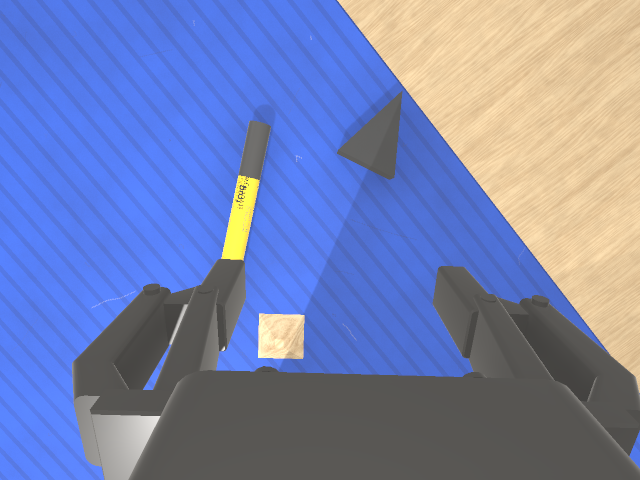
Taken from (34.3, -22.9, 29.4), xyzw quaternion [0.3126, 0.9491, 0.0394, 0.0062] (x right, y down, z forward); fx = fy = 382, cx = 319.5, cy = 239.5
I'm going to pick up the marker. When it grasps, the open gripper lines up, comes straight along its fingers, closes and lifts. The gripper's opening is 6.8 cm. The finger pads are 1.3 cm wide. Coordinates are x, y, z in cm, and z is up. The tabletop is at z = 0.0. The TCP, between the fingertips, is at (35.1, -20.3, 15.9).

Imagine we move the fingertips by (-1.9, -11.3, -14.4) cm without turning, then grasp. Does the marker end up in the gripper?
No.

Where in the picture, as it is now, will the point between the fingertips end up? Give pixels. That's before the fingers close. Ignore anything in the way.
(254, 103)

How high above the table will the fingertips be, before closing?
1.4 cm

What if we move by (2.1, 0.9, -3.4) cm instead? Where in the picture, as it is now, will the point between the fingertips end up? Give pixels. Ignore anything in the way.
(309, 312)

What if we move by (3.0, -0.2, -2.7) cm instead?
(277, 308)

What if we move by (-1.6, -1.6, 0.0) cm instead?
(350, 221)

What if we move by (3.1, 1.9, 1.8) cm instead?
(301, 400)
